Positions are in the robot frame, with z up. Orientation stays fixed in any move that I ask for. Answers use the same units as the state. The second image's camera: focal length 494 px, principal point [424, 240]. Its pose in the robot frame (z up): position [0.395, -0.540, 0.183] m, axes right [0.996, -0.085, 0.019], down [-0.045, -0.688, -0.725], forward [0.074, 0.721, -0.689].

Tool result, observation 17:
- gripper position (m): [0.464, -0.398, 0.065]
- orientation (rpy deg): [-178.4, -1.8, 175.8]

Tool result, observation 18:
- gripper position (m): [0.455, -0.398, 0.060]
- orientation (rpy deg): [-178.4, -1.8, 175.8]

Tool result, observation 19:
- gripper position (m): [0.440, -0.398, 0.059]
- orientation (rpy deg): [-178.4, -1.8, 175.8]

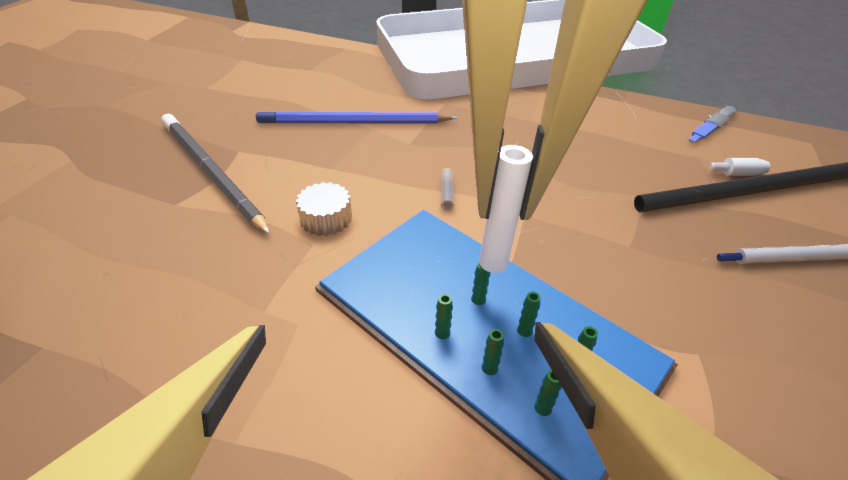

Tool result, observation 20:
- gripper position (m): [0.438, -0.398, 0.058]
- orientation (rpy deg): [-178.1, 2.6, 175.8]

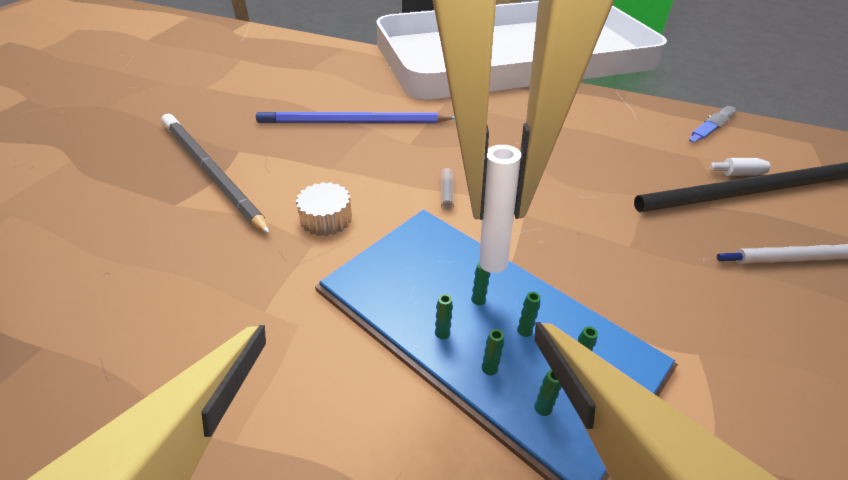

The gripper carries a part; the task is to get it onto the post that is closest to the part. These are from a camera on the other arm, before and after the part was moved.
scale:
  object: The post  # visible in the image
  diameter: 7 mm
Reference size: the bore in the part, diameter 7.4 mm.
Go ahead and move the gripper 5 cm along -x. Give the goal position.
[0.388, -0.398, 0.058]
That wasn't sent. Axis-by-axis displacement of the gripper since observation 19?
[-0.002, 0.000, -0.001]
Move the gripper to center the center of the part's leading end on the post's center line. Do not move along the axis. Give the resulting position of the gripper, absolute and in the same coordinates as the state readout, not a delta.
[0.434, -0.398, 0.058]
